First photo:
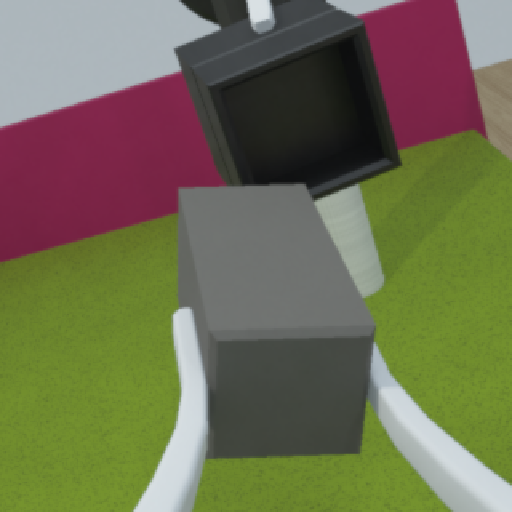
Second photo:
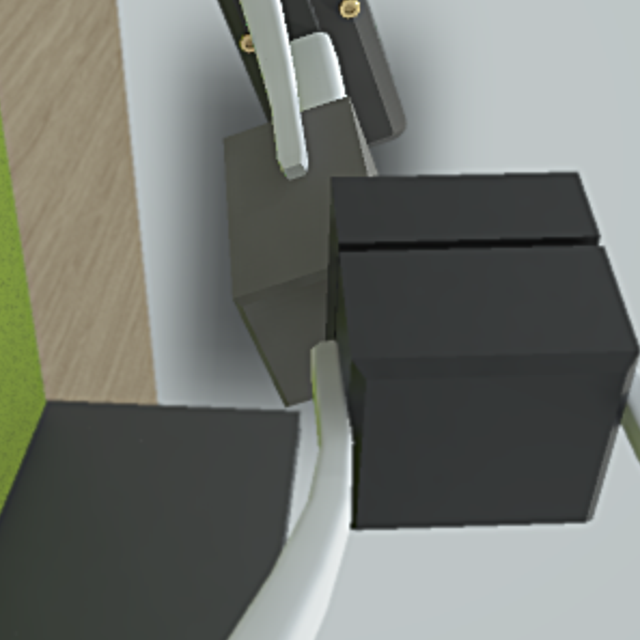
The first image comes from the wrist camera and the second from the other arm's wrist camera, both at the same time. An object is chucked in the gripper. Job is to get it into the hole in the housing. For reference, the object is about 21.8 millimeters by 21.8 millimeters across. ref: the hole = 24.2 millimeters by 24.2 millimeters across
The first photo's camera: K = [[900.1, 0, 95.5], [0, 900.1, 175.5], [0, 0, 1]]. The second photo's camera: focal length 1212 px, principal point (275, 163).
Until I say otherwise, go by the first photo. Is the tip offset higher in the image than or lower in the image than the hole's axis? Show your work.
Tip at (238, 238), hole at (308, 127)
Gap along the axis ≈ 4.8 mm
Pushed straight in, it lands at (231, 227)
Its miss has a component of 97.3 px down in the image
Scale that way ≈ 5.17 px/mm
Offset = 97.3 / 5.17 = 18.8 mm
Answer: Lower

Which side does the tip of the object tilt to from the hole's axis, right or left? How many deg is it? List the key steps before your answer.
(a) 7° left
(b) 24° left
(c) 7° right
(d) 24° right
Tip at (238, 238)
30 mm back along its center line: (269, 337)
If it were straight, that would be at (293, 323)
The difference has a component of 22.1 px left
At about 6.54 px/mm, that's 22.1 / 6.54 = 3.4 mm
Its back end leans asin(3.4 / 30) = 7° that way, so its tip points right
Answer: c

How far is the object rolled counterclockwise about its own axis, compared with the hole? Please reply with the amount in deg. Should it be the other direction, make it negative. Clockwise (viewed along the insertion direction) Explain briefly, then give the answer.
Across its tip, its midline runs from (182, 240) to (293, 236)
Matched to the hole, that would run from (185, 255) to (291, 220)
So it's rolled about 19° clockwise
Answer: -19

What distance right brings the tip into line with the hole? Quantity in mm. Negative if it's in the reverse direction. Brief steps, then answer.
Tip at (238, 238), hole at (308, 127)
Gap along the axis ≈ 4.8 mm
Pushed straight in, it lands at (231, 227)
Its miss has a component of 70.3 px left
Scale that way ≈ 5.37 px/mm
Offset = 70.3 / 5.37 = 13.1 mm
Answer: 13.1

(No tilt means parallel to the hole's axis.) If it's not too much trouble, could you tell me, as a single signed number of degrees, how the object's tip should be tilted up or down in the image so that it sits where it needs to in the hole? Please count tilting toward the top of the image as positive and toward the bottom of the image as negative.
-4°

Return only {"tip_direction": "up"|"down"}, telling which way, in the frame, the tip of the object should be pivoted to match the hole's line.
{"tip_direction": "down"}

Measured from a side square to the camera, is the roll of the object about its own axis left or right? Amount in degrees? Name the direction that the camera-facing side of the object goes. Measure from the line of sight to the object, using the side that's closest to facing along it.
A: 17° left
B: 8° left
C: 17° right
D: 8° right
C

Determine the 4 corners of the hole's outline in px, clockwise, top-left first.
(224, 92), (354, 39), (387, 160), (264, 209)

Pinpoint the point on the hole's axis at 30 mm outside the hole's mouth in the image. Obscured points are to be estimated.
(378, 189)

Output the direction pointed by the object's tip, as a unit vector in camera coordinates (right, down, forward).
[-0.01, -0.43, 0.90]

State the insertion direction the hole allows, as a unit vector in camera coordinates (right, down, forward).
[-0.12, -0.35, 0.93]

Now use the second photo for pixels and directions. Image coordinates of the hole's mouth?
(443, 260)

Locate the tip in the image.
(334, 336)

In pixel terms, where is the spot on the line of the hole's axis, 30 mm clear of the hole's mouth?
(414, 114)

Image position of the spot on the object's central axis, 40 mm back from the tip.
(308, 179)

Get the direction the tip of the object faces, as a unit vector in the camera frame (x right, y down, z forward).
[0.07, 0.53, -0.84]

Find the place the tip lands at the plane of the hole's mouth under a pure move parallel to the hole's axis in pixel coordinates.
(336, 363)
